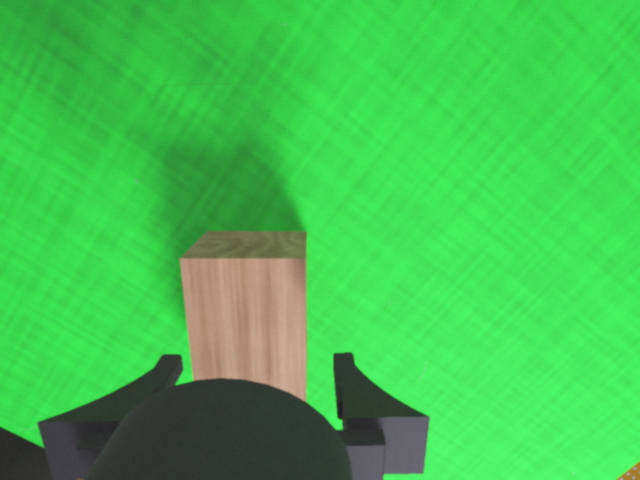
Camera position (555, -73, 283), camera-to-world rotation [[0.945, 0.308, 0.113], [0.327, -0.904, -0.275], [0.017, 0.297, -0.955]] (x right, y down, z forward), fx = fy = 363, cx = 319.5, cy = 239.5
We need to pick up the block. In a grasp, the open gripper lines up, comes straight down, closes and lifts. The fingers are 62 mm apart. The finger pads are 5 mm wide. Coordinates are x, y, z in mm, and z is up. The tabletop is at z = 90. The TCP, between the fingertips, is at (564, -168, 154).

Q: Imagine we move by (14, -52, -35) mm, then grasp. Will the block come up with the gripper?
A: No.
